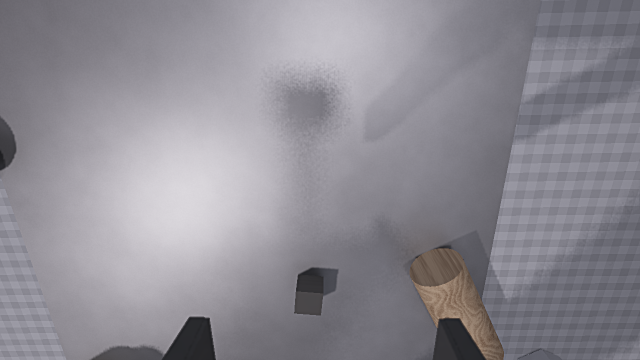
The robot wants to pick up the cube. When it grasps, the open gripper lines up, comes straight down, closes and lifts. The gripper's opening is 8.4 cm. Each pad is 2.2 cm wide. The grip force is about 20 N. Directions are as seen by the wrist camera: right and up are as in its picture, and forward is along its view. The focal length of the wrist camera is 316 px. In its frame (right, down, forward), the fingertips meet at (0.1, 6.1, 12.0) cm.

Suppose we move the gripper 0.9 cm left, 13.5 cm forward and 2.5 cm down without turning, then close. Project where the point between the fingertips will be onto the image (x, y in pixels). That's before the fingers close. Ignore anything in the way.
(311, 286)

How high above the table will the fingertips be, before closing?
1.2 cm

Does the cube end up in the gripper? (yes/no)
yes

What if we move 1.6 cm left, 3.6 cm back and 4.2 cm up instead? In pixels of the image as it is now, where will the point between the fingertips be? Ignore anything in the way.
(265, 249)

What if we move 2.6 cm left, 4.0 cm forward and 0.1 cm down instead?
(271, 301)

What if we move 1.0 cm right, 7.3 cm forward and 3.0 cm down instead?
(337, 328)

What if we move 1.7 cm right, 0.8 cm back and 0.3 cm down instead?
(370, 358)
